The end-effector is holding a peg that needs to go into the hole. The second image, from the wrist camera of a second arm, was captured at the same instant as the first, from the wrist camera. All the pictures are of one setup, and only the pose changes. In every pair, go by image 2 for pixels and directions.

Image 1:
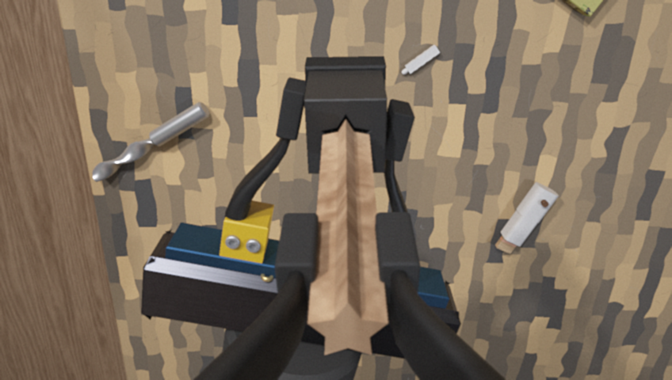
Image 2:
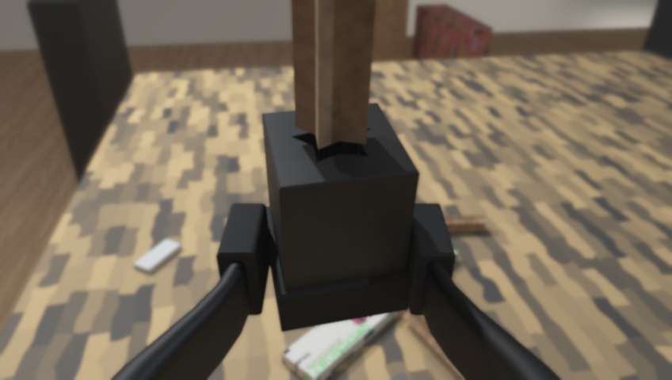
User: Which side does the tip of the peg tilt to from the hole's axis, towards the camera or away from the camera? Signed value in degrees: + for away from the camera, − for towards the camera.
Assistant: 0

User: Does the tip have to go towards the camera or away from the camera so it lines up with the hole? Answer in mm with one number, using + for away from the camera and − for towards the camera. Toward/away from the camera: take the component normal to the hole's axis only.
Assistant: 0

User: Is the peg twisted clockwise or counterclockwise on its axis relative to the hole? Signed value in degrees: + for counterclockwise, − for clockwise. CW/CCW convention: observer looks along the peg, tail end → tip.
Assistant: 0

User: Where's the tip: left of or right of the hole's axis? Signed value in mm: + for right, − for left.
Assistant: 0

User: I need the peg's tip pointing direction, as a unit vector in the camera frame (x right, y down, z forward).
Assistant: [-0.02, 0.78, 0.62]

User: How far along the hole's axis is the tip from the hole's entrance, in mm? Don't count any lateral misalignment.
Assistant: 2 mm

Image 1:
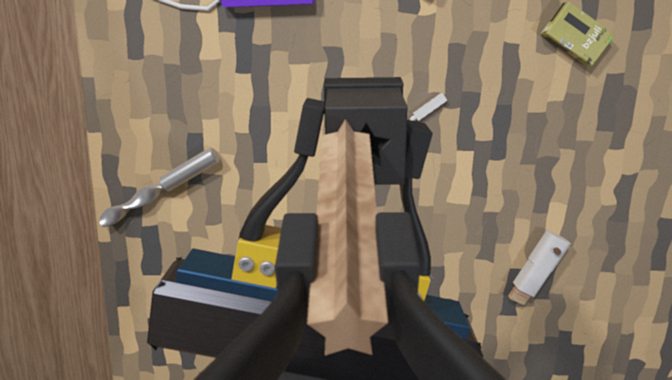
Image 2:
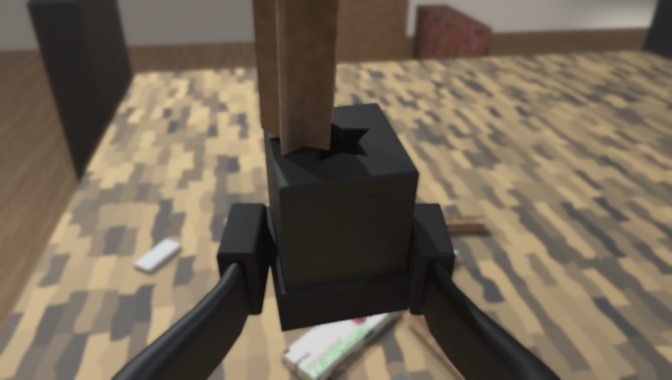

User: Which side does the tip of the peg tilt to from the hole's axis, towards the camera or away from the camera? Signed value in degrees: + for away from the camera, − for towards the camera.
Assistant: 8

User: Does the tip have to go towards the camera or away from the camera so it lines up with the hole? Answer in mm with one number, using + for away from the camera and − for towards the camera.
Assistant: -1

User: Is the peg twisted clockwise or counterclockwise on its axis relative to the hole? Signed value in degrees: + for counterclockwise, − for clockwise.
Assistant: 1

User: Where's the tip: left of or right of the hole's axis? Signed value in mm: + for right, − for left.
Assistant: -7

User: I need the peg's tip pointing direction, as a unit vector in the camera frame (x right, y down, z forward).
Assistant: [-0.05, 0.69, 0.72]

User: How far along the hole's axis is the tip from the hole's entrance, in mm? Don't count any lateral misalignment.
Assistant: 1 mm

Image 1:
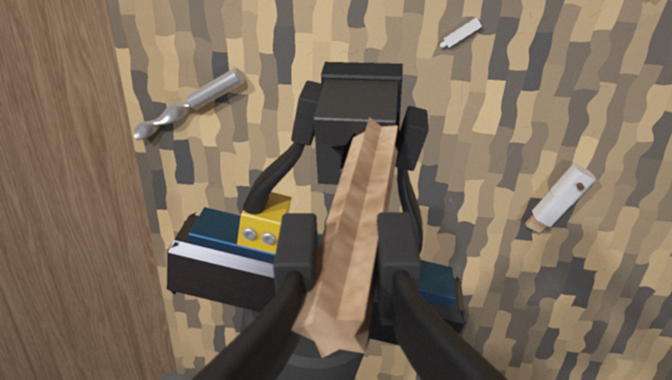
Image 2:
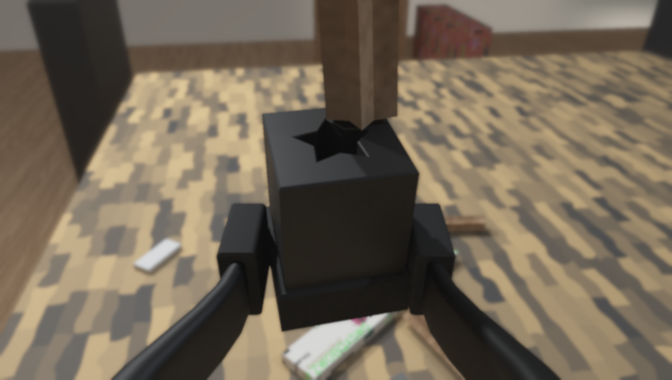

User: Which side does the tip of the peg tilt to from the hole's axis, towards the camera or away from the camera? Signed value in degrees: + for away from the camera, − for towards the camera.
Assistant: -4

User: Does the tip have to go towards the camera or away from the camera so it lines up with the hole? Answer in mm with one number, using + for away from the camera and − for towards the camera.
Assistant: -9

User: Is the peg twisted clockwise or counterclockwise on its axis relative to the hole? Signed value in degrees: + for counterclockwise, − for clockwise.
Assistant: 21

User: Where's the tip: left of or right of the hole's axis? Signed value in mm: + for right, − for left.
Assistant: 5

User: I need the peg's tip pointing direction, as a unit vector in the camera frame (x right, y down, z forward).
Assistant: [0.06, 0.82, 0.56]

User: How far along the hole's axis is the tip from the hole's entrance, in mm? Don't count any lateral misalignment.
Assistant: 1 mm
